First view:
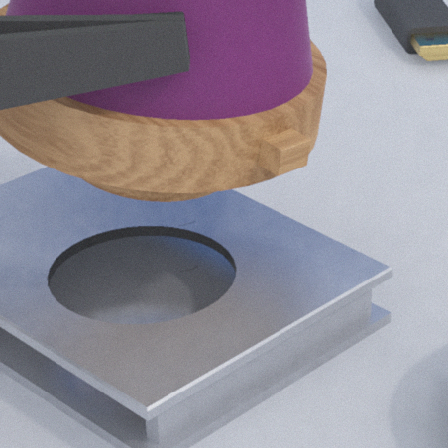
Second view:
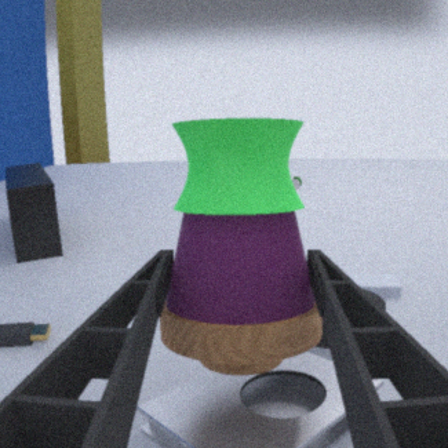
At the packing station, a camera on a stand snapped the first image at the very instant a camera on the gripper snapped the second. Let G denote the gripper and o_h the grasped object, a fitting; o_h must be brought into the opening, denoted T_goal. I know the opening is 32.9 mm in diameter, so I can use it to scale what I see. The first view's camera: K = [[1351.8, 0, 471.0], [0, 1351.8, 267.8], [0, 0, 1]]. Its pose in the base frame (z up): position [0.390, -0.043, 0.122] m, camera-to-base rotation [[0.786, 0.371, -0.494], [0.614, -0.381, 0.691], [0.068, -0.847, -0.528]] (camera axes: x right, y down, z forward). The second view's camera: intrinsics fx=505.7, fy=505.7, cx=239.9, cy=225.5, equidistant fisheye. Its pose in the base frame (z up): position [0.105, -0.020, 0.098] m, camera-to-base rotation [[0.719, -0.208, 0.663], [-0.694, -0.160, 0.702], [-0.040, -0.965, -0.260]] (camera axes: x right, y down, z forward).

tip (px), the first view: (152, 159)
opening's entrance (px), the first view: (143, 272)
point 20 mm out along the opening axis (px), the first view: (135, 173)
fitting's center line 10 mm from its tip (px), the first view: (156, 110)
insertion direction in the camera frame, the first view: [-0.07, 0.85, 0.53]
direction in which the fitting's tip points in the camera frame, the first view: [-0.20, 0.83, 0.52]
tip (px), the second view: (241, 358)
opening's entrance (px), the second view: (283, 392)
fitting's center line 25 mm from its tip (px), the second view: (240, 293)
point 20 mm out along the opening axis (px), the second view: (283, 346)
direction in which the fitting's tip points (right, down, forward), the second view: [0.01, 0.99, 0.13]
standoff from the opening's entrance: 15 mm
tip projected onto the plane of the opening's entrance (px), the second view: (242, 391)
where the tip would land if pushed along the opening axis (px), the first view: (156, 229)
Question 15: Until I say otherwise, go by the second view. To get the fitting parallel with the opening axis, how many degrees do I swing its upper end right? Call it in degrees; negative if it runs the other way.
-1
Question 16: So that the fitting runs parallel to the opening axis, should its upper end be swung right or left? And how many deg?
1 degree left
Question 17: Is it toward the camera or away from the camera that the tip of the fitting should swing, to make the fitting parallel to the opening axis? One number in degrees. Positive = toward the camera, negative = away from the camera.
-7
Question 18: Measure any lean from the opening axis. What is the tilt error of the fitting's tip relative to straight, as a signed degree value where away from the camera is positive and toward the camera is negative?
-7°
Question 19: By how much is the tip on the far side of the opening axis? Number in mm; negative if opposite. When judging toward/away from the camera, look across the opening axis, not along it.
1
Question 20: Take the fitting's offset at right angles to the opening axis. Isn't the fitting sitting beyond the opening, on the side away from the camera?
Yes
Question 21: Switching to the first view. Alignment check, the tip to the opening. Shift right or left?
left
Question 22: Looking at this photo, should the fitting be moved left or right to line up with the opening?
It should be moved left.
